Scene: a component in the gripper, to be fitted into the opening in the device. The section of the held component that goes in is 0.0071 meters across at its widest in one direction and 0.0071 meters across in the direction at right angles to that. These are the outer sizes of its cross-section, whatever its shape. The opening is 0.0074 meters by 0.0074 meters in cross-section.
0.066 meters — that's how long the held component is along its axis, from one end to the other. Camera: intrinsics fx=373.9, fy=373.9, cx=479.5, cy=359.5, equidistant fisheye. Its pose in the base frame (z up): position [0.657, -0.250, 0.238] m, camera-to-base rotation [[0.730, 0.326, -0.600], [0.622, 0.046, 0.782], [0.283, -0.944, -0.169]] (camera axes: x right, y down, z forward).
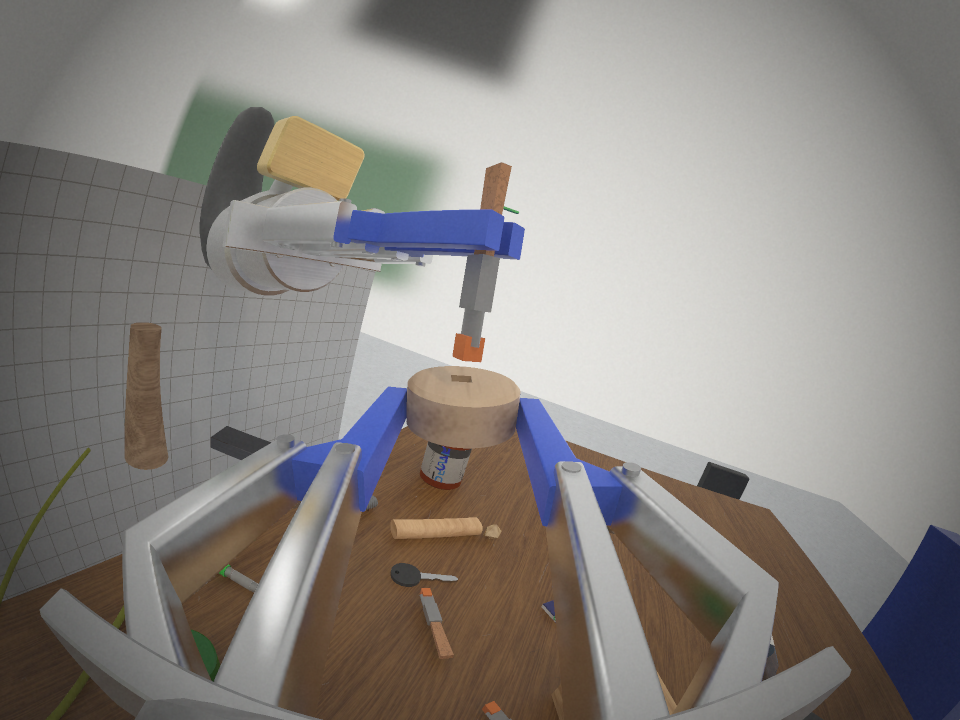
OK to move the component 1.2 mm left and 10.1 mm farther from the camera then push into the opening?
Not yet. Swing the component's tail end 4° left and 7° closer to the camera, pivoting on its tip. Twist it 27° clockwise, as seen from its tail end. Then make that move, and slide it straight in.
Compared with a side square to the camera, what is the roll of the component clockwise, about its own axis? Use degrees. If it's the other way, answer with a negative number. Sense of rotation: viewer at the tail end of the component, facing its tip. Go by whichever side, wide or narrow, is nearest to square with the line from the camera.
-32
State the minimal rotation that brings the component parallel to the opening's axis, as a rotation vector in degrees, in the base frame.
[8, 1, 1]
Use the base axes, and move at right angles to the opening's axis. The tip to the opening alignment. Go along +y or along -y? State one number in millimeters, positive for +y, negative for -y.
6.6
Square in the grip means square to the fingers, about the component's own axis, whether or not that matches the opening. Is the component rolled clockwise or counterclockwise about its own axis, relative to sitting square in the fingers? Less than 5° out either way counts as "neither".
Clockwise
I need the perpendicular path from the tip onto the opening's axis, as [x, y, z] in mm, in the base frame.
[-7.7, 6.6, 0.5]
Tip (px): [466, 359]
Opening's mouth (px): [461, 378]
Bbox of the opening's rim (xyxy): [451, 374, 472, 382]
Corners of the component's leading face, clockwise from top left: [452, 356], [470, 358], [481, 362], [462, 361]
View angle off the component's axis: 82°
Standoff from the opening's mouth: 9.9 mm
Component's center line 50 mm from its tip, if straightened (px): [480, 204]
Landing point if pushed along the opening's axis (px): [464, 388]
